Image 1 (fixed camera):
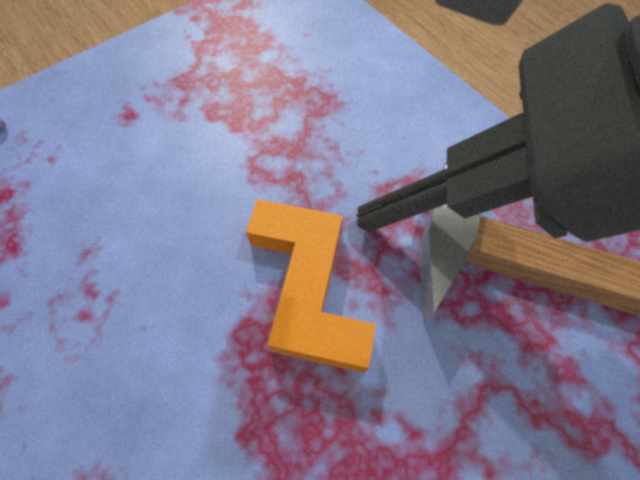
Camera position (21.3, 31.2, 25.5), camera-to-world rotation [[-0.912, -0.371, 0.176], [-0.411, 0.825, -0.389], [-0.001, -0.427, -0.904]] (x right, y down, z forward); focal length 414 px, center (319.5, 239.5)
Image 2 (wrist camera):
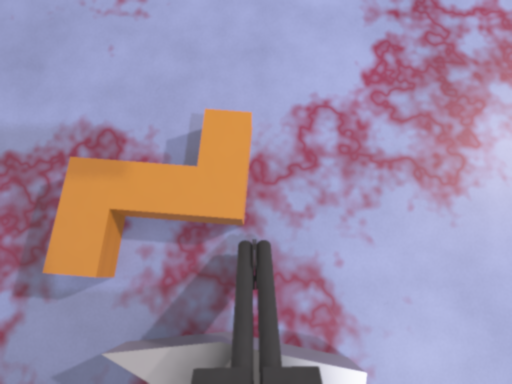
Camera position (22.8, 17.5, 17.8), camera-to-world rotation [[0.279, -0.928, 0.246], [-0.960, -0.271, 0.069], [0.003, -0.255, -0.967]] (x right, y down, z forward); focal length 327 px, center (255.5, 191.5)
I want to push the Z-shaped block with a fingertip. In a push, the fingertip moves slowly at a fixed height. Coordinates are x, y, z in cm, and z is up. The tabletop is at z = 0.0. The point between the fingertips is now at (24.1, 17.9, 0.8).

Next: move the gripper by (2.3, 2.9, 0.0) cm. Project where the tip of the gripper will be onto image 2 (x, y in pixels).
(213, 194)

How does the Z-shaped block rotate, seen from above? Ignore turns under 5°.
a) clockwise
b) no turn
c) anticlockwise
c
